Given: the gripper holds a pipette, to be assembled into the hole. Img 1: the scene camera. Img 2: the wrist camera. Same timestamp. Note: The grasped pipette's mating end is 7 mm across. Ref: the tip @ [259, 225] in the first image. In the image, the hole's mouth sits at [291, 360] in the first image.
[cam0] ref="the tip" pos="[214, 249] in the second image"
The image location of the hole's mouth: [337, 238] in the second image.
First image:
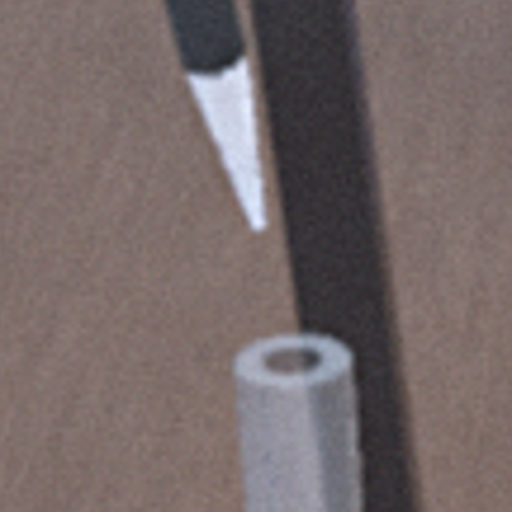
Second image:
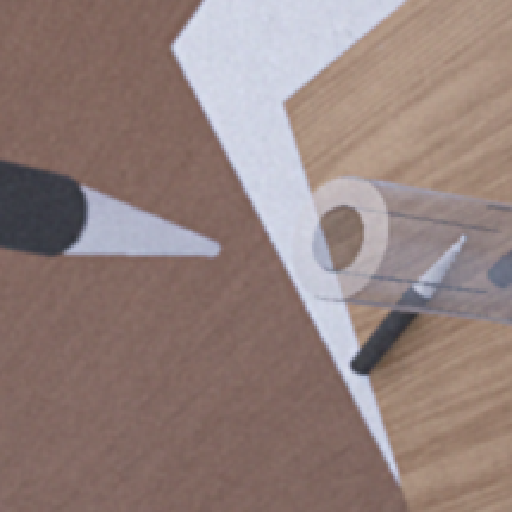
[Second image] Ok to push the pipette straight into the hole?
Not yet. Tilt the pipette's back end 3° toward the bottom of the picture and 12° away from the viewer, pivoting on its tip. Move the pipette 3.0 mm toward the top of the picture and 1.0 mm away from the viewer. Then slide it straight in.
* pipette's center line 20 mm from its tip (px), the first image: [222, 86]
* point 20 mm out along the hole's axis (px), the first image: [279, 211]
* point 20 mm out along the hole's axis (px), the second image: [196, 217]
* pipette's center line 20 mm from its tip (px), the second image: [86, 222]
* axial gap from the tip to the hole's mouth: 17.6 mm
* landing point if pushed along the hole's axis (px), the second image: [338, 266]
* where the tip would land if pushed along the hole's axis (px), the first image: [270, 355]
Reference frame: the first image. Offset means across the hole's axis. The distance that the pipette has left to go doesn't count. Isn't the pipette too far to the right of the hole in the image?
No
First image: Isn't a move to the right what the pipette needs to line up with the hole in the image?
Yes
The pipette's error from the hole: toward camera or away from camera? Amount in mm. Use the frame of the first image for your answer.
Away from camera, 1.8 mm.
